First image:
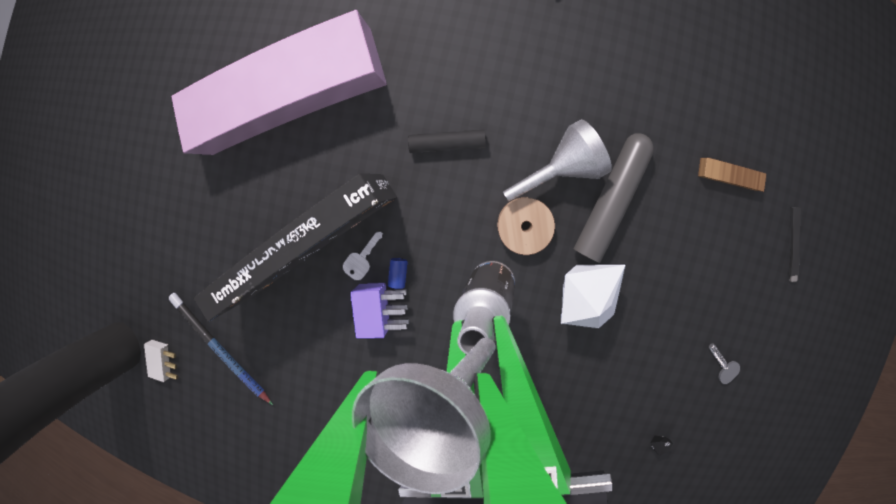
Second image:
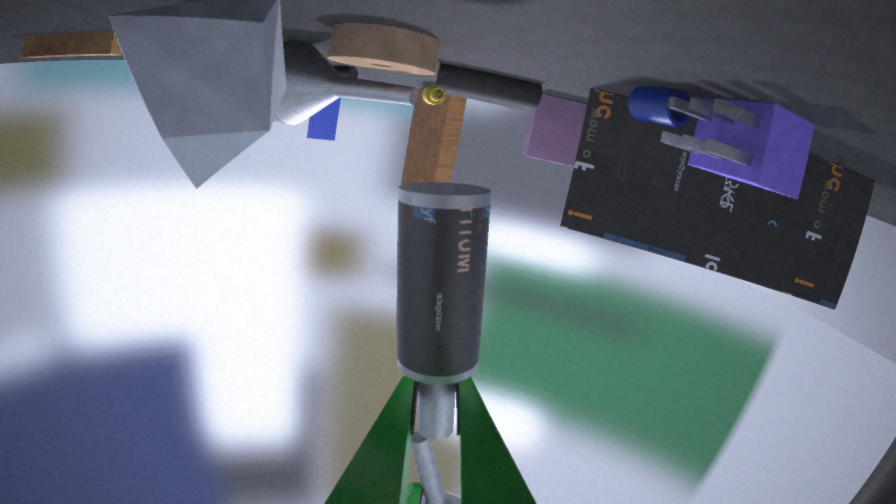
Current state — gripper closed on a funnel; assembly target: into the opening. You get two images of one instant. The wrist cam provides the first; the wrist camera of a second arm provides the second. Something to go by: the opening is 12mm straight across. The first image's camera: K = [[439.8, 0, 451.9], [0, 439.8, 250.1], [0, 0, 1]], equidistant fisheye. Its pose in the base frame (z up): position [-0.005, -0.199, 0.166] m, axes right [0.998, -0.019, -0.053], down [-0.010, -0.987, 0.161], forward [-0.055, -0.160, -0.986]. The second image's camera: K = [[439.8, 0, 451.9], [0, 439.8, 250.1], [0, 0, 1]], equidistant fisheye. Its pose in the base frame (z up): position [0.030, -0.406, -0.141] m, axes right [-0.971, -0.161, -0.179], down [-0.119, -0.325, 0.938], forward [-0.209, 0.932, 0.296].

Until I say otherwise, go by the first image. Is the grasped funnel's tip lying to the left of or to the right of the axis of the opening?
Right
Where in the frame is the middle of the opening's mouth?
(473, 342)
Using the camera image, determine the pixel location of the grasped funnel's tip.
(486, 345)
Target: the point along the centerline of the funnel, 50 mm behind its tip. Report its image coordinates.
(444, 400)
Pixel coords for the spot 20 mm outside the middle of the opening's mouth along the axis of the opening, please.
(466, 361)
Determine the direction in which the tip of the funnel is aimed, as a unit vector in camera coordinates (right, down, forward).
[0.37, -0.20, 0.91]
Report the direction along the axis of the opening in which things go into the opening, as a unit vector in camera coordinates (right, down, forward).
[0.18, -0.21, 0.96]
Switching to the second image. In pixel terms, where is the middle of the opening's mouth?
(435, 429)
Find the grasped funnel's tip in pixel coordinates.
(419, 436)
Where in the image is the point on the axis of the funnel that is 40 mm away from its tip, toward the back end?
(435, 497)
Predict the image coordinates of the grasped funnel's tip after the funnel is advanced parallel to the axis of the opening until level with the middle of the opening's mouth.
(419, 430)
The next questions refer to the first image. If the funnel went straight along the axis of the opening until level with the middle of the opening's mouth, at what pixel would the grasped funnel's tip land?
(487, 343)
